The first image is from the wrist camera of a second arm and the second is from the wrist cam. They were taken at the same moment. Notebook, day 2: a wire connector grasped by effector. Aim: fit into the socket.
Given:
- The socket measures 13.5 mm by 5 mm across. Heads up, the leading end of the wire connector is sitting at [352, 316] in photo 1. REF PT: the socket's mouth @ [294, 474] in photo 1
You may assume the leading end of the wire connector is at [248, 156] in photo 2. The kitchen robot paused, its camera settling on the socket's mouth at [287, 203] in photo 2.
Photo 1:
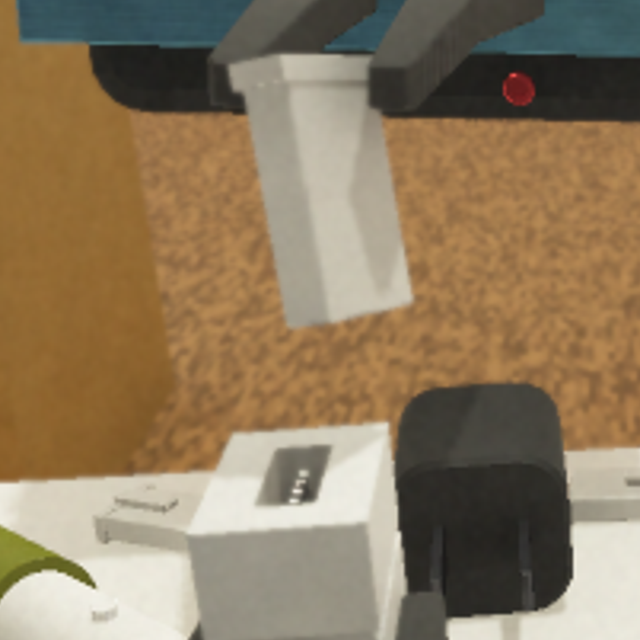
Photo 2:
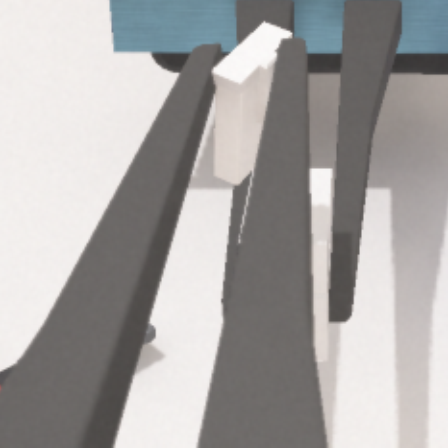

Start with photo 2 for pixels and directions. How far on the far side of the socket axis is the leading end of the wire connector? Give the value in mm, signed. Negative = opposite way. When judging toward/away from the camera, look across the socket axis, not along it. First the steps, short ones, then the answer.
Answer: Photo 2: tip at [248, 156], socket at [287, 203]
Photo 1: tip at [352, 316], socket at [294, 474]
Let g be the gap along the axis, d the offset away from photo 2's camera, and s the offset to the right in photo 2
s ≈ -6.2 mm
In photo 2 it looks 7.6 mm out along the axis: 0.84 g + 0.55 d + 0.01 s = 7.6
In photo 1 it looks 12.4 mm out along the axis: 0.94 g - 0.35 d + 0.02 s = 12.4
Solving: g = 11.8 mm, d = -4.1 mm
=> -4.1
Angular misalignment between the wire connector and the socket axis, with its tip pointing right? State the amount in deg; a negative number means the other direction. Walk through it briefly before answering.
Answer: Tip at [248, 156]
20 mm back along its center line: [252, 56]
If it were straight, that would be at [244, 41]
The difference has a component of 8.6 px right
At about 6.79 px/mm, that's 8.6 / 6.79 = 1.3 mm
Its rear end leans asin(1.3 / 20) = 4° that way, so its tip points left
=> -4
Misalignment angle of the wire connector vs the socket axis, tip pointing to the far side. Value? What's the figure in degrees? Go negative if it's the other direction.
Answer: 13
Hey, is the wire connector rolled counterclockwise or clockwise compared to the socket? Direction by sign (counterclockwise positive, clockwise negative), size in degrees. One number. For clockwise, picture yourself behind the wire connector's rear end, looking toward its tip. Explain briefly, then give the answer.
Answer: Across its tip, its midline runs from [236, 151] to [260, 161]
Matched to the socket, that would run from [233, 155] to [262, 157]
So it's rolled about 26° clockwise
=> -26
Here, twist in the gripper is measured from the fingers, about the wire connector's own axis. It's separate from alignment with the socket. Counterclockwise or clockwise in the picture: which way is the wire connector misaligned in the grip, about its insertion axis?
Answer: clockwise
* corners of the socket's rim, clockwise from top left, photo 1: [275, 448], [333, 443], [316, 503], [252, 508]
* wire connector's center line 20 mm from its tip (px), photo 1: [309, 72]
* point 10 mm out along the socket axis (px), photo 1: [279, 359]
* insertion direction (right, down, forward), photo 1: [0.06, 0.93, 0.36]
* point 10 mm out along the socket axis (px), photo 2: [286, 151]
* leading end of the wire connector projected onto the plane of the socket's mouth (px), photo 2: [250, 220]
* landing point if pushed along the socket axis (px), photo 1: [368, 449]
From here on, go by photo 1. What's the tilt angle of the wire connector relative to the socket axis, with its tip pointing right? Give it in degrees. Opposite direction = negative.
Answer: 3
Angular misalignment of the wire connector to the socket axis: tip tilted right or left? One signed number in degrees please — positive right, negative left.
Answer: 3
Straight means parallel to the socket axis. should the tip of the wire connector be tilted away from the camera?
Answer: yes
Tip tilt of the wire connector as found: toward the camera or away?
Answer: As found, the tip is tilted 13° toward the camera.
